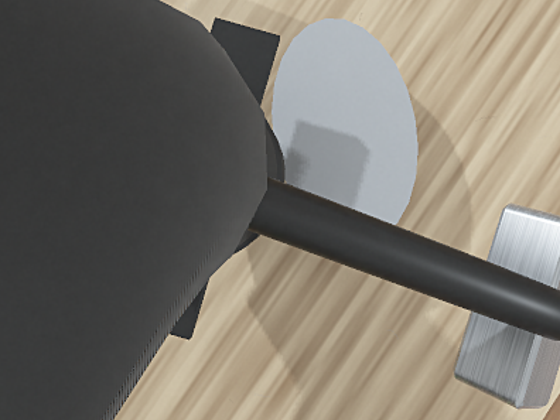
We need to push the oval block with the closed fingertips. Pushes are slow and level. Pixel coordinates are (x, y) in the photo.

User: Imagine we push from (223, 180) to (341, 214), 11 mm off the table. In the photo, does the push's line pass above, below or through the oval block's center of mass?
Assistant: Below it

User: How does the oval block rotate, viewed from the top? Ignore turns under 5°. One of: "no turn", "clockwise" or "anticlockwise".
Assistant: anticlockwise
